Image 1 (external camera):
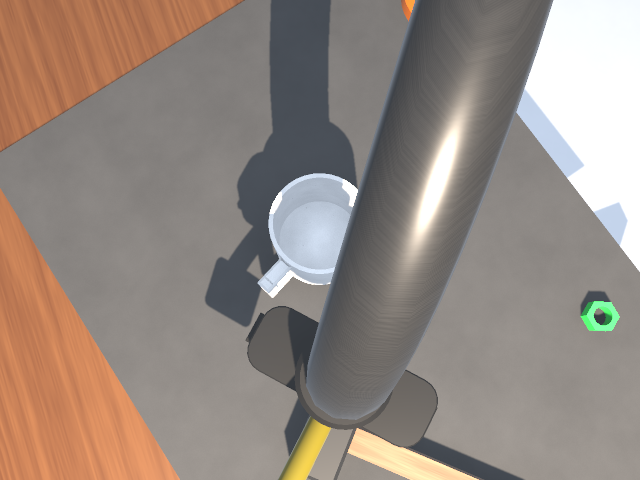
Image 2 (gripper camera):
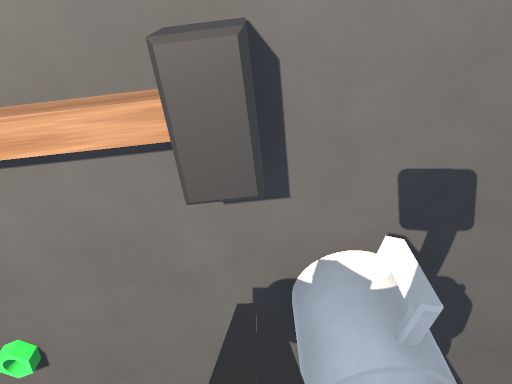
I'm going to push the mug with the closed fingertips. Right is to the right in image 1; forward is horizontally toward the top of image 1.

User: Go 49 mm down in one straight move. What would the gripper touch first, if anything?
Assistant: Nothing
